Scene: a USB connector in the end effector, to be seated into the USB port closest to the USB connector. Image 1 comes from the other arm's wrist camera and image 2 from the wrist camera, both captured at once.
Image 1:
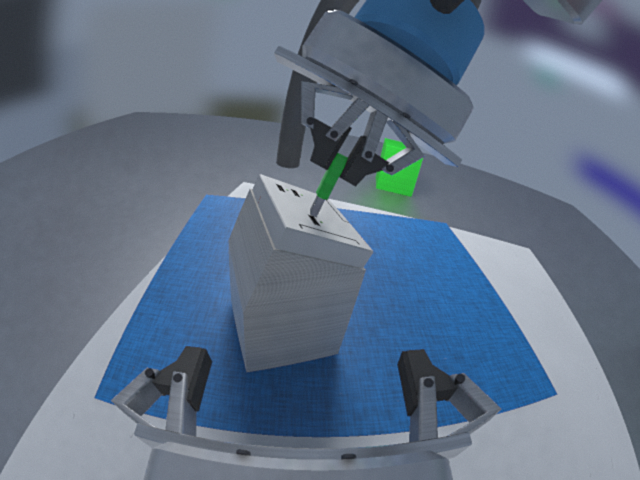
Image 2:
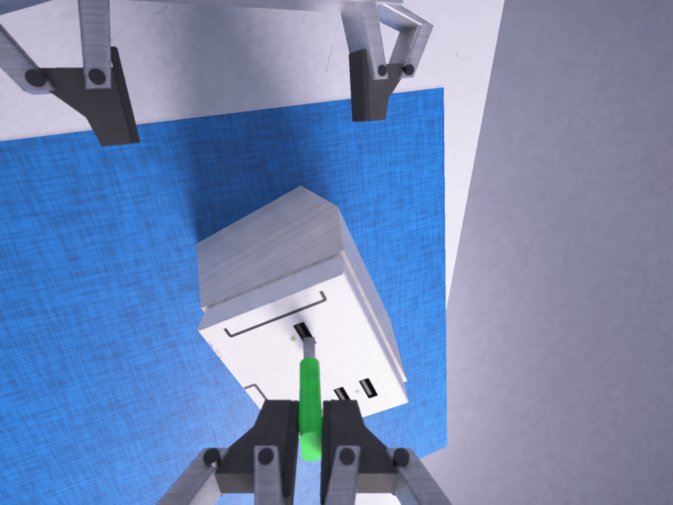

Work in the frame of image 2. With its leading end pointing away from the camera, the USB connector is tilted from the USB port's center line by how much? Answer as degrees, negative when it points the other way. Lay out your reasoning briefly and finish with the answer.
If it were straight, the USB connector would be seen about 42° from end-on
It's seen about 48° from end-on
Its tail end leans 48 - 42 = 6° further from the camera, so its leading end points nearer to the camera
Final answer: -6
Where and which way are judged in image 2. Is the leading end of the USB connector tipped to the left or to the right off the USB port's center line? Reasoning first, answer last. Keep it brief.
Leading end at (309, 347)
30 mm back along its center line: (310, 417)
If it were straight, that would be at (307, 412)
The difference has a component of 3.4 px to the right
At about 3.06 px/mm, that's 3.4 / 3.06 = 1.1 mm
Its tail end leans asin(1.1 / 30) = 2° that way, so its leading end points to the left
Final answer: left
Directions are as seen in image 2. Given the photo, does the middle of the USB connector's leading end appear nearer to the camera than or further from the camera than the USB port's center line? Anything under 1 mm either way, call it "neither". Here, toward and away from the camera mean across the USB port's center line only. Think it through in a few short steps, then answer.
Image 2: leading end at (309, 347), USB port at (305, 334)
Image 1: leading end at (313, 213), USB port at (314, 220)
Let g be the gap along the axis, d the offset away from image 2's camera, and s the offset to the right in image 2
s ≈ 2.0 mm
In image 2 it looks 4.9 mm out along the axis: 0.65 g + 0.76 d - 0.01 s = 4.9
In image 1 it looks 3.3 mm out along the axis: 0.95 g + 0.32 d - 0.03 s = 3.3
Solving: g = 1.9 mm, d = 4.8 mm
Final answer: further
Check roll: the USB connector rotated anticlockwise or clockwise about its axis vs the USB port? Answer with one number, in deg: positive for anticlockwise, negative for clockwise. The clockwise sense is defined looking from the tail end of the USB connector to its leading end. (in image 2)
-23
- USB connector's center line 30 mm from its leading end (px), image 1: (334, 169)
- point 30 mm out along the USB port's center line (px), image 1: (338, 176)
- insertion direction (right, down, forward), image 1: [-0.46, 0.81, 0.37]
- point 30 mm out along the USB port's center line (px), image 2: (302, 396)
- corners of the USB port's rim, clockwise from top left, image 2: (292, 325), (303, 321), (317, 343), (306, 347)
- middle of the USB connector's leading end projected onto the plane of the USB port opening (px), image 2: (309, 344)
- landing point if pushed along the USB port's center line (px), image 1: (311, 216)
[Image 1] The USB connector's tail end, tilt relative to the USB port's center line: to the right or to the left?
left
